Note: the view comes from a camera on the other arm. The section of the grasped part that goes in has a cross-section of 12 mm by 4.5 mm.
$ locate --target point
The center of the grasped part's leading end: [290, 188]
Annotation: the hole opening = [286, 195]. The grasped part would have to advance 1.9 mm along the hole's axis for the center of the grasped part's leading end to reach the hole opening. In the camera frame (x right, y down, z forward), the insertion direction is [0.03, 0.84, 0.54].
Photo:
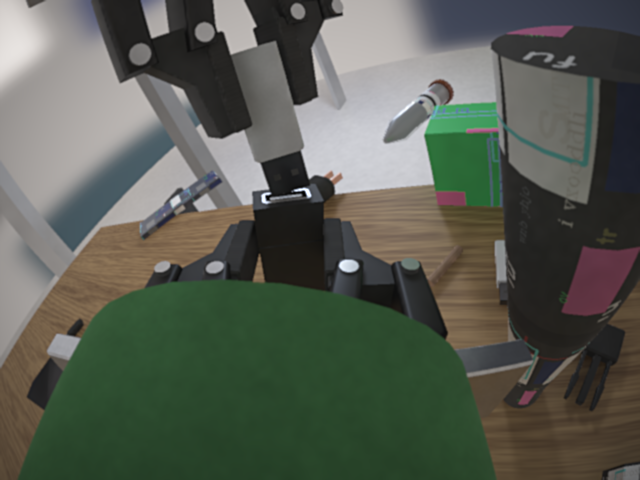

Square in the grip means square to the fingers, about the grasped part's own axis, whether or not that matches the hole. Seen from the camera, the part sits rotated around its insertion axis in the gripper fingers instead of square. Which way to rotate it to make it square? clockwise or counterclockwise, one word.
counterclockwise
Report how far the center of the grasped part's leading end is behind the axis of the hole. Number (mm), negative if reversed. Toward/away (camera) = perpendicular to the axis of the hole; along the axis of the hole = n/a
0.6
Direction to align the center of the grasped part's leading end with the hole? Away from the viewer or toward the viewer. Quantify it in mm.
Toward, 0.6 mm
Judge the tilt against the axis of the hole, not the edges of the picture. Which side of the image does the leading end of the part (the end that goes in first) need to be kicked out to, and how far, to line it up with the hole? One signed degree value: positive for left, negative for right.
12°
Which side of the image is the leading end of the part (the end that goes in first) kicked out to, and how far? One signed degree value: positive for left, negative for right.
-12°
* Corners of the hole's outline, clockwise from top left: [264, 194], [305, 189], [308, 196], [265, 202]
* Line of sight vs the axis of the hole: 65°
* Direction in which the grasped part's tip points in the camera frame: [0.23, 0.80, 0.56]
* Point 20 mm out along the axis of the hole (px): [280, 130]
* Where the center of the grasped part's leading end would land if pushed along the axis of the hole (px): [291, 194]
